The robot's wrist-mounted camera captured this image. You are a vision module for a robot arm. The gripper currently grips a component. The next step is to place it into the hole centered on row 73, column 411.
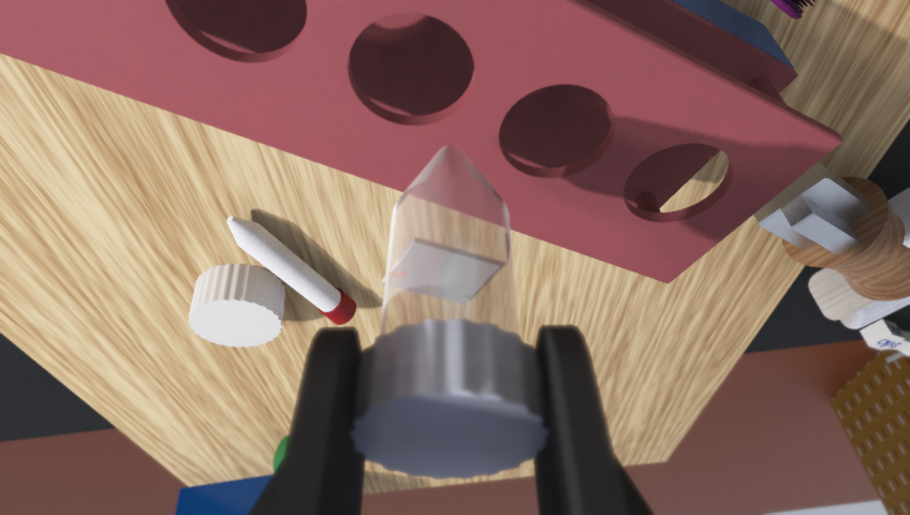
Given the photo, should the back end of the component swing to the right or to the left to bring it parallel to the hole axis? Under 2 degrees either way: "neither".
neither
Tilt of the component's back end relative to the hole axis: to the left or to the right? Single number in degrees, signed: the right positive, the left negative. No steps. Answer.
-1
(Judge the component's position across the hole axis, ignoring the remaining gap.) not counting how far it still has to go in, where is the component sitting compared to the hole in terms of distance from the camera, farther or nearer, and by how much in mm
farther, 9.0 mm
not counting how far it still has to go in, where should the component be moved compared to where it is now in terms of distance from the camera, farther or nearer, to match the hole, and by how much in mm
nearer, 9.0 mm
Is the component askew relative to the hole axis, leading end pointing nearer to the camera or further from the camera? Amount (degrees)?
1 degree further
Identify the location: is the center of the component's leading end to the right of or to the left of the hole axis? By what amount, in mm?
6.8 mm right
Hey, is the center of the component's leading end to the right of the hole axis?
Yes
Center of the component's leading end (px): (451, 155)
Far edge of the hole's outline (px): (411, 125)
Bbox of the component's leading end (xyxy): [438, 145, 464, 165]
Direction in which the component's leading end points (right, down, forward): [0.00, -0.74, 0.67]
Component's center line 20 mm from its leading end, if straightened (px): (451, 245)
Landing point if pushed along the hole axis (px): (450, 120)
